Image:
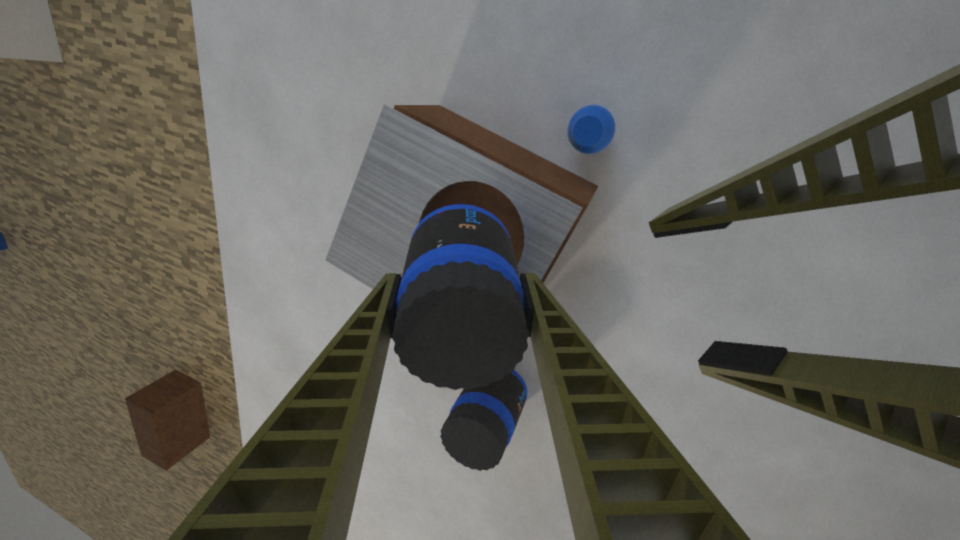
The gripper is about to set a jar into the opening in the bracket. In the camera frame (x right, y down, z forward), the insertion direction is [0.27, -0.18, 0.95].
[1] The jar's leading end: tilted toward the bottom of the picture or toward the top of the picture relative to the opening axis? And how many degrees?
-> 25 degrees up
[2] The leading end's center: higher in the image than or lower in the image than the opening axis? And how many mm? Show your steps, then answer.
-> Leading end at x=461, y=249, opening at x=469, y=237
Gap along the axis ≈ 10.2 mm
Pushed straight in, it lands at x=468, y=246
Its miss has a component of 7.8 px toward the bottom of the picture
Scale that way ≈ 2.5 px/mm
Offset = 7.8 / 2.5 = 3.1 mm
So: 3.1 mm lower
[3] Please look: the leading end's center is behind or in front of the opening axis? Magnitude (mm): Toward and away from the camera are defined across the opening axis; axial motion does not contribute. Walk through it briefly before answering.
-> Leading end at x=461, y=249, opening at x=469, y=237
Gap along the axis ≈ 10.2 mm
Pushed straight in, it lands at x=468, y=246
Its miss has a component of 3.2 px away from the viewer
Scale that way ≈ 2.36 px/mm
Offset = 3.2 / 2.36 = 1.4 mm
So: 1.4 mm behind
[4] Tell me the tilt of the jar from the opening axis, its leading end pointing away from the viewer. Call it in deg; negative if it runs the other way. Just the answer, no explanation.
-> 9
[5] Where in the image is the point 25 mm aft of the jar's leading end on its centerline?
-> x=461, y=286
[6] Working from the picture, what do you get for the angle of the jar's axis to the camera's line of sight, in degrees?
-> 28
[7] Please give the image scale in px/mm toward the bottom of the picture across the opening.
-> 2.5
